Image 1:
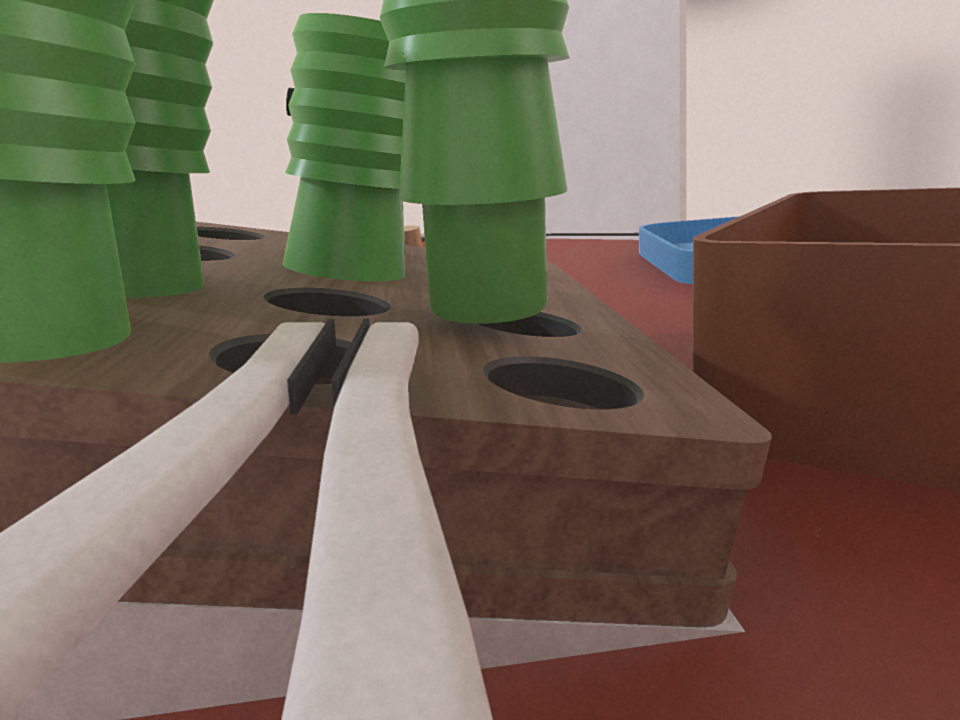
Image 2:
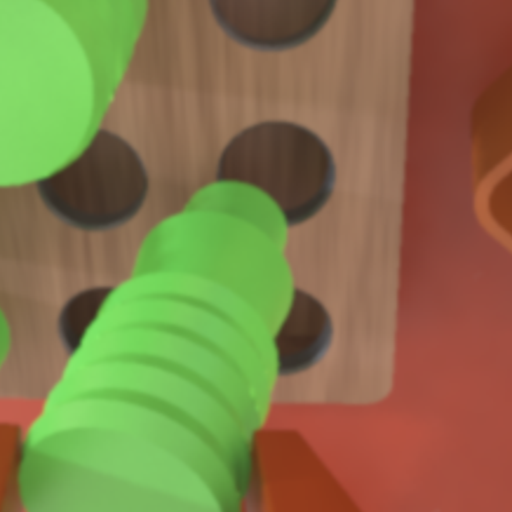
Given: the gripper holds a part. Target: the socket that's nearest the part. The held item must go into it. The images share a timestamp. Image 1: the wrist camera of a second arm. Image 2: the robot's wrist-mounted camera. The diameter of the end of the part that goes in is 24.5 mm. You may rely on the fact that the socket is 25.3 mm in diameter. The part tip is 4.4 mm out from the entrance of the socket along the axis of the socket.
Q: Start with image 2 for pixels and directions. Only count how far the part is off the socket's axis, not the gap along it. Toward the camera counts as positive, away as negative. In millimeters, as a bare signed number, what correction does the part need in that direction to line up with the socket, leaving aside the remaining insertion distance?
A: 10.8

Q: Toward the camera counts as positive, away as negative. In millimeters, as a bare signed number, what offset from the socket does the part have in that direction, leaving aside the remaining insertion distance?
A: -10.8

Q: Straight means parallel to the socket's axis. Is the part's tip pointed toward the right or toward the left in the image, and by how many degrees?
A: Toward the right, 10°

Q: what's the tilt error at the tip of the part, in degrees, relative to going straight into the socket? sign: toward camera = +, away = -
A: +3°

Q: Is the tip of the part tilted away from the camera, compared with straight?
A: No
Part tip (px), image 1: (488, 307)
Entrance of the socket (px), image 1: (522, 320)
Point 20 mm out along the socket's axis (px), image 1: (535, 232)
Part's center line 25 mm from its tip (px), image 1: (482, 185)
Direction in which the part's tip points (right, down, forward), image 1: [0.05, 0.95, 0.32]
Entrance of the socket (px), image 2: (275, 176)
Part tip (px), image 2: (235, 226)
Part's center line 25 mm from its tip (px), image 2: (211, 285)
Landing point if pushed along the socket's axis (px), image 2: (235, 217)
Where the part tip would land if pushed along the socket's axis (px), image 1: (486, 327)
